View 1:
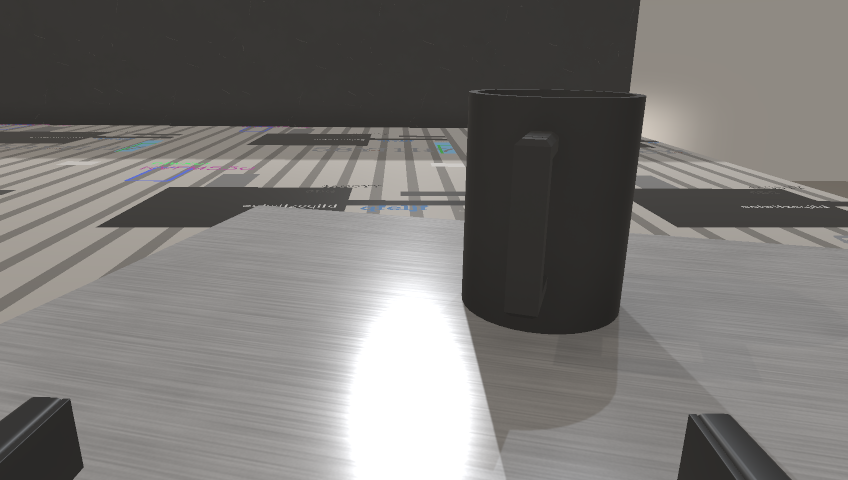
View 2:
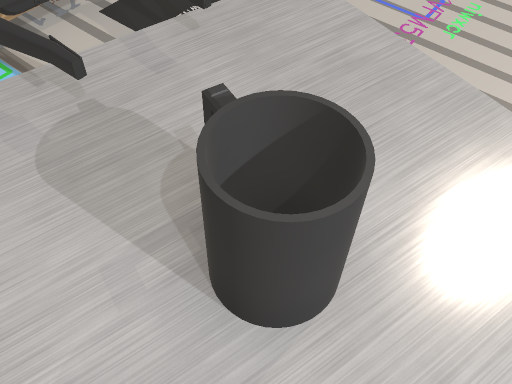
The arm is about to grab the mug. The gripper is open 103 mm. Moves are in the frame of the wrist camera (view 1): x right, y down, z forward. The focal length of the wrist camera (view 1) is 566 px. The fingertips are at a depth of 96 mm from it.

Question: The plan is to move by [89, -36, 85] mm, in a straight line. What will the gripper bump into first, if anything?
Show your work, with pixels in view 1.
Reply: Path of the gripper's tip: [377, 440] to [676, 234]
Height above the table: 44 mm to 53 mm
Nothing is in the way.
Answer: Nothing
